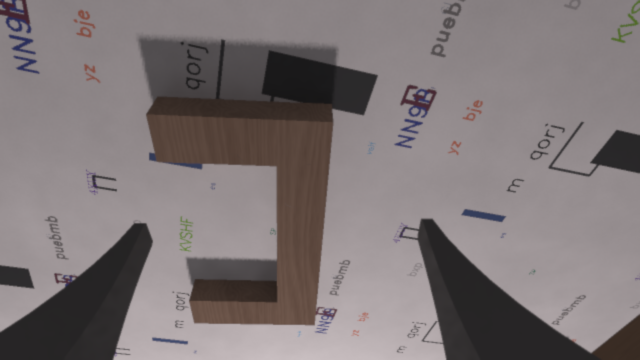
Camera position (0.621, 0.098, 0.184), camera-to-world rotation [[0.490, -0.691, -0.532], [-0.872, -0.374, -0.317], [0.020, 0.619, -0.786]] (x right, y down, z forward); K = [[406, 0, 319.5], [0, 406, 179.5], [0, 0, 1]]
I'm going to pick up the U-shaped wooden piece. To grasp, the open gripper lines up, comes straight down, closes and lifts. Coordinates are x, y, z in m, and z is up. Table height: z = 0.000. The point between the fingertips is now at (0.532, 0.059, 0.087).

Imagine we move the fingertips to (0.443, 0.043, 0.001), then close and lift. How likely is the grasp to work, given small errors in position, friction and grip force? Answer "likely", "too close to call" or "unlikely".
too close to call
